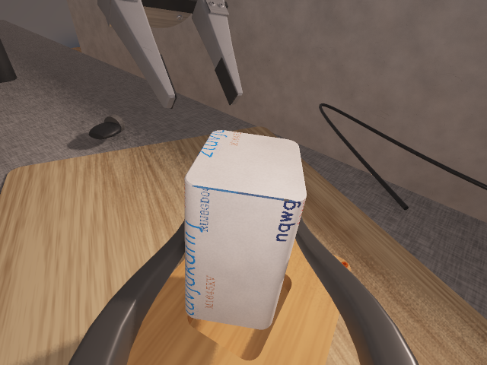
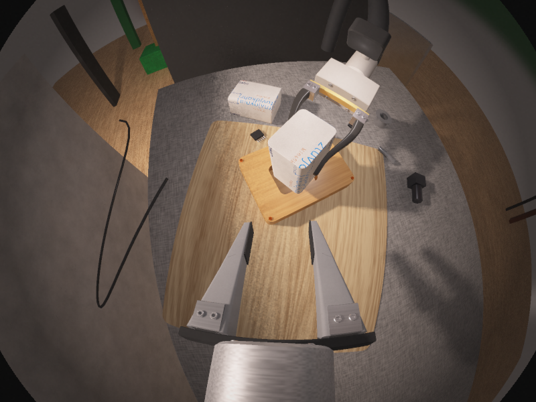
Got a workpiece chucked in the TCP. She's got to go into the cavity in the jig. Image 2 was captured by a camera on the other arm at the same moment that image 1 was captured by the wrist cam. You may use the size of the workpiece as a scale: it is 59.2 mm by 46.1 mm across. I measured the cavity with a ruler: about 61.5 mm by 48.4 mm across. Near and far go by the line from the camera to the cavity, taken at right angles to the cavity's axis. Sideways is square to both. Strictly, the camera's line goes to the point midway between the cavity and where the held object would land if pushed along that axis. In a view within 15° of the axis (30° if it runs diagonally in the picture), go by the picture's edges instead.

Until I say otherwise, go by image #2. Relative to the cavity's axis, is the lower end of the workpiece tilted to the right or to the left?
right
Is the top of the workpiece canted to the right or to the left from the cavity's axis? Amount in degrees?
5.0° left
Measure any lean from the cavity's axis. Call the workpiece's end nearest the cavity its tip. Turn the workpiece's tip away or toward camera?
toward
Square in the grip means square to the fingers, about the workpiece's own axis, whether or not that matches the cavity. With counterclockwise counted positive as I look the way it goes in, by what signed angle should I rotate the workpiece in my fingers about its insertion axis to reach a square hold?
6.4°
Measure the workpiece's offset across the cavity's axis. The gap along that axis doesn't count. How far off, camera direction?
2.1 mm too close to the camera.
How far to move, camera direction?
2.1 mm away from the camera.
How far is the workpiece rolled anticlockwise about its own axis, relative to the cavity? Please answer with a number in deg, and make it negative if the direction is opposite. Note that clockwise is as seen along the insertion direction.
22.3
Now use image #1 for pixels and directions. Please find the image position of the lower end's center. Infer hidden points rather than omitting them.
[234, 277]
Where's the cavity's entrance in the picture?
[242, 297]
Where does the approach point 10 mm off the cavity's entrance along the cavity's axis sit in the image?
[243, 289]
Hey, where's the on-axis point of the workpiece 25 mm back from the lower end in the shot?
[238, 246]
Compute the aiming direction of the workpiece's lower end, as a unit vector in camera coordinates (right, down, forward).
[-0.11, 0.85, 0.51]
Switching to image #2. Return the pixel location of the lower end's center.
[299, 168]
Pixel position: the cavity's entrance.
[293, 172]
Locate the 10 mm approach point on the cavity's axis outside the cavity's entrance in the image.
[294, 169]
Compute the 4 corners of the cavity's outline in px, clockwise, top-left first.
[266, 167], [303, 152], [319, 178], [282, 196]
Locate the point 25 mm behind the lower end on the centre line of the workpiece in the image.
[300, 160]
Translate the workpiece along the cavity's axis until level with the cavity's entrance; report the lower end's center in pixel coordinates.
[296, 175]
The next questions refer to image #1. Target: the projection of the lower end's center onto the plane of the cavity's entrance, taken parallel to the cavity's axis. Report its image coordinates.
[234, 296]
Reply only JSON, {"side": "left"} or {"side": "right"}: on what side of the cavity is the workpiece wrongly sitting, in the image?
{"side": "left"}
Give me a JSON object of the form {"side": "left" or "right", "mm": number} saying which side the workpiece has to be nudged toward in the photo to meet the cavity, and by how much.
{"side": "right", "mm": 5.7}
